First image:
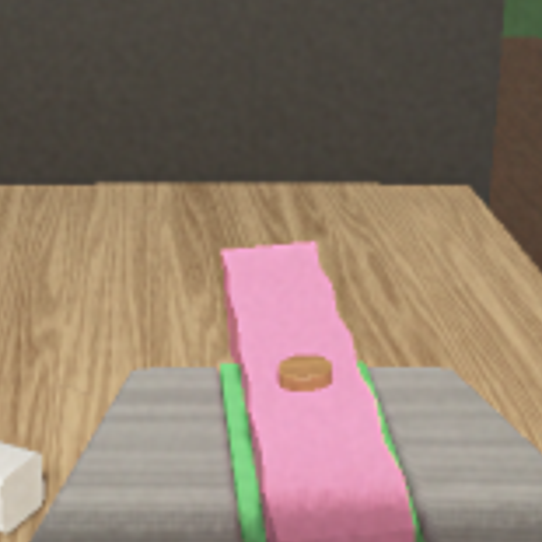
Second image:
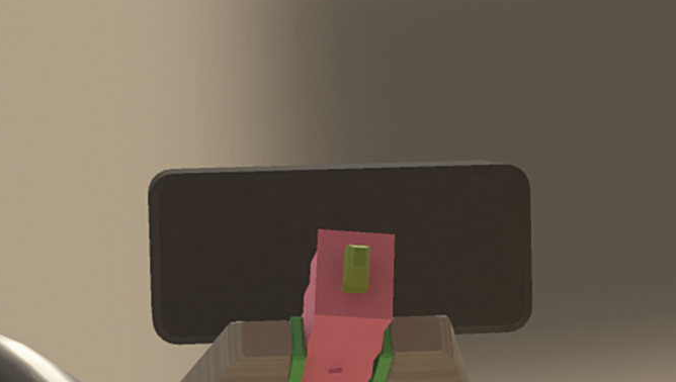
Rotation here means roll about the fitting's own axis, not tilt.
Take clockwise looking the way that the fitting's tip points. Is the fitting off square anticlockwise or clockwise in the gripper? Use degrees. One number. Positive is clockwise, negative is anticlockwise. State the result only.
-6
